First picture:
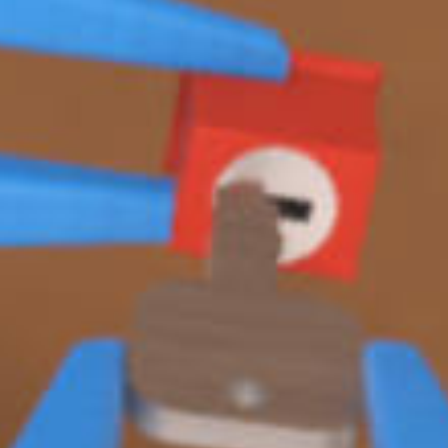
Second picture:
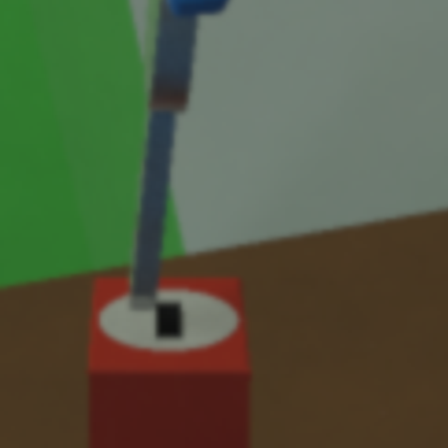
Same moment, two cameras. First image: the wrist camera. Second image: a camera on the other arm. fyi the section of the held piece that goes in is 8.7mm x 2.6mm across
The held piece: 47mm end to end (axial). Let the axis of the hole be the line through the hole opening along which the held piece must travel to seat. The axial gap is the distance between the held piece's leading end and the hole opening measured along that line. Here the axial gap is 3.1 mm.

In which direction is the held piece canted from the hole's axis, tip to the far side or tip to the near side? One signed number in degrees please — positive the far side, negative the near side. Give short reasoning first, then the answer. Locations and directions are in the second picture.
If it were straight, the held piece would be seen about 65° from end-on
It's seen about 65° from end-on
Its back end leans 65 - 65 = 0°
Answer: 0
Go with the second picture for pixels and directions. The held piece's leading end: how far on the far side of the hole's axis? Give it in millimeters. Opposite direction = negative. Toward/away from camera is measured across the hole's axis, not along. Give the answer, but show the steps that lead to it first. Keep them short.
The second picture: tip at (140, 305), hole at (168, 319)
The first picture: tip at (252, 189), hole at (274, 206)
Let g be the gap along the axis, d the offset away from the second picture's camera, and s the offset to the right in the second picture
s ≈ -2.9 mm
In the second picture it looks 1.4 mm out along the axis: 0.9 g + 0.43 d = 1.4
In the first picture it looks -2.5 mm across the axis (right is positive): 0.98 d - 0.2 s = -2.5
Solving: g = 3.1 mm, d = -3.1 mm
Answer: -3.1
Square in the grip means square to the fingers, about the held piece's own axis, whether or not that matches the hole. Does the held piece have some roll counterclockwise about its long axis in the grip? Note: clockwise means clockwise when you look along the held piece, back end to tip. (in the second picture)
no
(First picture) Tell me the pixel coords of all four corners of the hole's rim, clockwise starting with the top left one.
(238, 188), (314, 201), (309, 223), (234, 210)
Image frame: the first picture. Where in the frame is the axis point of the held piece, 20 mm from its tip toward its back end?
(249, 283)
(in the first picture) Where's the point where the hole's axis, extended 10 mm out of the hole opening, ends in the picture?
(274, 243)
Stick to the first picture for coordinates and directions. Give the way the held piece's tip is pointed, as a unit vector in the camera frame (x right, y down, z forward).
[0.03, -0.47, 0.88]
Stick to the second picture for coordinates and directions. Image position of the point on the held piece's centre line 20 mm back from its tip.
(159, 122)
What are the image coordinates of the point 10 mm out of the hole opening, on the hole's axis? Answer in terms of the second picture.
(168, 232)
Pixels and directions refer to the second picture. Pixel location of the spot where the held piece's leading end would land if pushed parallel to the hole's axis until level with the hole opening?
(140, 332)
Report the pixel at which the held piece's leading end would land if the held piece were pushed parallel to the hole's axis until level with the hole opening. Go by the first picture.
(252, 178)
